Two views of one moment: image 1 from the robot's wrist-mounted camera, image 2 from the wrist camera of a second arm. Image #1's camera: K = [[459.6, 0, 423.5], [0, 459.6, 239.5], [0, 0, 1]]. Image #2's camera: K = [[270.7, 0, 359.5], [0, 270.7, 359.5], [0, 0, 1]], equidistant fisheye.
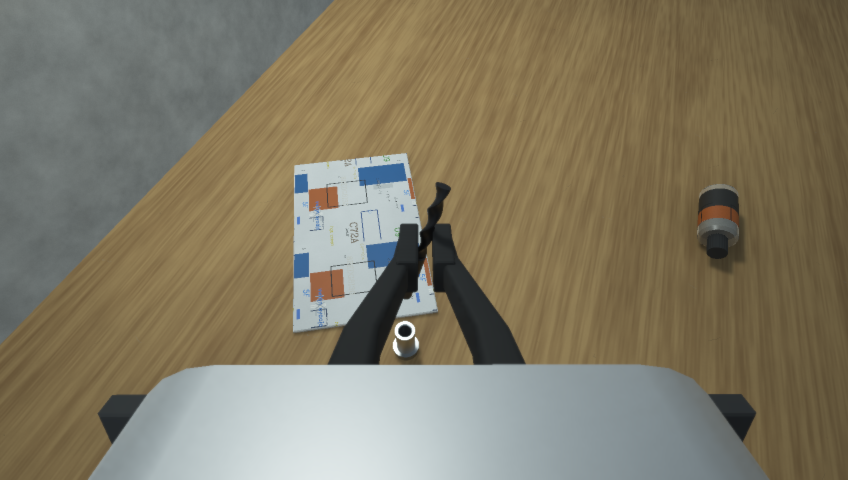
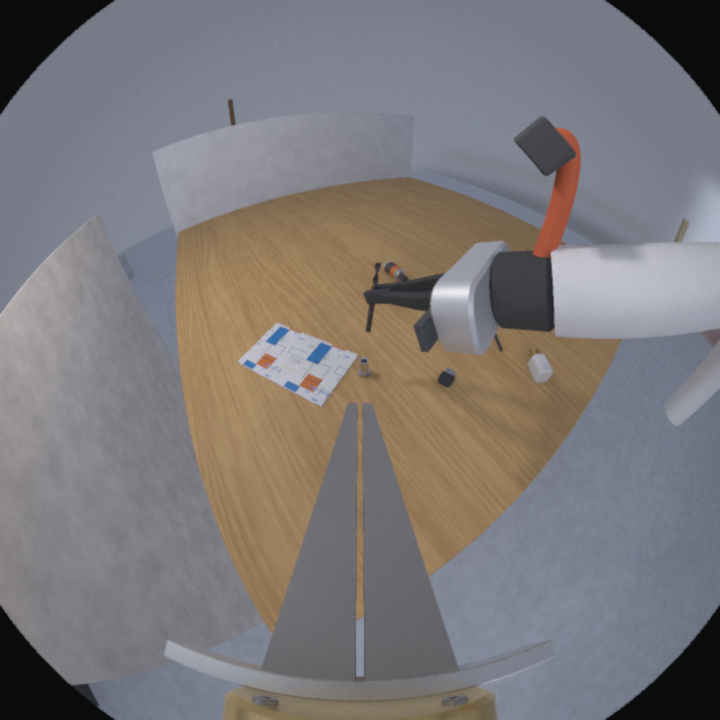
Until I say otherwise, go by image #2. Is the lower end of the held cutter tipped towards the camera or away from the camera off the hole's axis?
Towards
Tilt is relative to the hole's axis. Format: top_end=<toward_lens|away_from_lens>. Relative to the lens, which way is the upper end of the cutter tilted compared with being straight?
top_end=away_from_lens
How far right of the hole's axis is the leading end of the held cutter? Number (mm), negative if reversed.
4.5
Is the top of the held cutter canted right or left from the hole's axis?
Right
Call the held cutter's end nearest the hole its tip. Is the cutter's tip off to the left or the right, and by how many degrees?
The left, 7°
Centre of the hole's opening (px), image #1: (404, 330)
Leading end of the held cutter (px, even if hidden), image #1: (405, 294)
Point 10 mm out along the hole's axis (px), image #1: (404, 322)
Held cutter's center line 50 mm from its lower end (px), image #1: (427, 231)
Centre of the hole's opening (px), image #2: (364, 360)
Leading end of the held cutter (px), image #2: (368, 331)
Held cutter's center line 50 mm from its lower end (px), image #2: (374, 288)
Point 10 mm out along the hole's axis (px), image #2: (364, 354)
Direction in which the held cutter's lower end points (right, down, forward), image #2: [-0.10, 0.76, 0.64]
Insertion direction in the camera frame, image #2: [0.02, 0.65, 0.76]
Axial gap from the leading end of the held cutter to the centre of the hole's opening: 48.2 mm
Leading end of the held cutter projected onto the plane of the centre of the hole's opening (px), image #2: (367, 361)
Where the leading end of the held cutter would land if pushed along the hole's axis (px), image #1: (408, 337)
